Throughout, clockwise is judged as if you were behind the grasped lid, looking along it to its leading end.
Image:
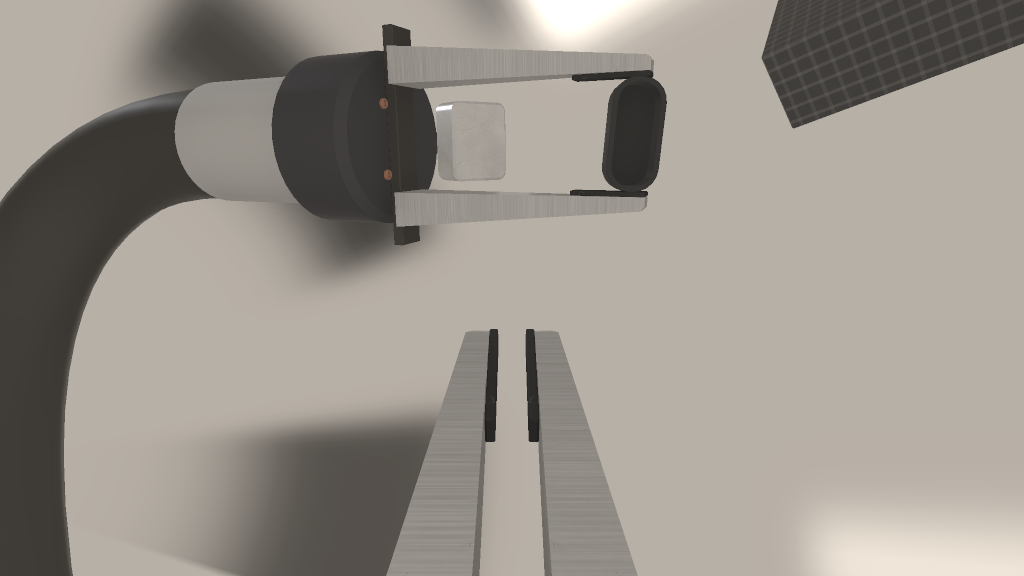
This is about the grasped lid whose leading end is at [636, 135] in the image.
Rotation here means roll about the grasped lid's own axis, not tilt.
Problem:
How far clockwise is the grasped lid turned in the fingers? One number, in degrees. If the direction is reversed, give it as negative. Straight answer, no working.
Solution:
-4
